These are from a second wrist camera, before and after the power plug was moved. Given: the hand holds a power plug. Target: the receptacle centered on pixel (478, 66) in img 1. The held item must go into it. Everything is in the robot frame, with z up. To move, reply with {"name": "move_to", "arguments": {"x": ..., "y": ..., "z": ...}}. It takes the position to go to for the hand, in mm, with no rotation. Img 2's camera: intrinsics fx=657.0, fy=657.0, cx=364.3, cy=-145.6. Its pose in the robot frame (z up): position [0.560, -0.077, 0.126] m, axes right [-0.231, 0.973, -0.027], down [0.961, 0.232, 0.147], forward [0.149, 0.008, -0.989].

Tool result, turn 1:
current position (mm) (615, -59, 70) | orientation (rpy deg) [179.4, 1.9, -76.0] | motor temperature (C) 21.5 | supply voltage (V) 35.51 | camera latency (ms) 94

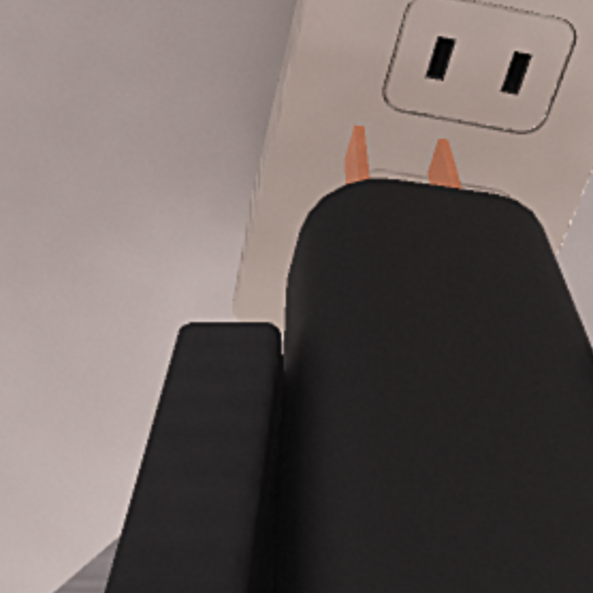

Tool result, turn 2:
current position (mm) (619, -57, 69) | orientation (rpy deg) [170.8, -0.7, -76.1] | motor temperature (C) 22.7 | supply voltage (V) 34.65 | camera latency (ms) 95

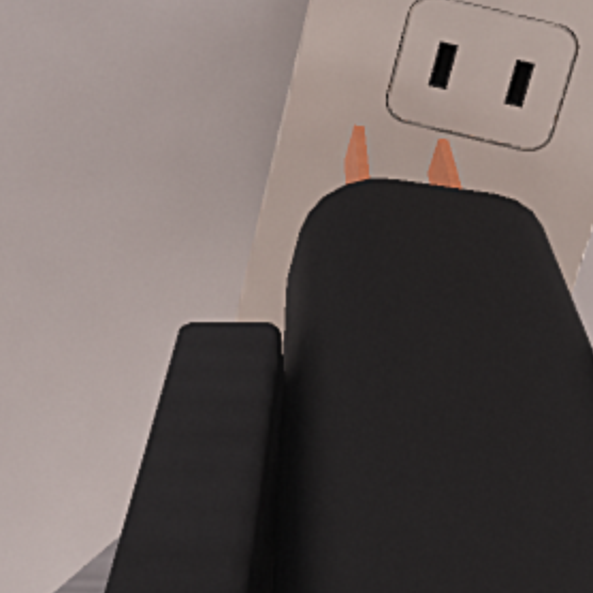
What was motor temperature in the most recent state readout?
22.7 C
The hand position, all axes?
(619, -57, 69)
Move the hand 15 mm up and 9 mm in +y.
{"name": "move_to", "arguments": {"x": 619, "y": -48, "z": 84}}
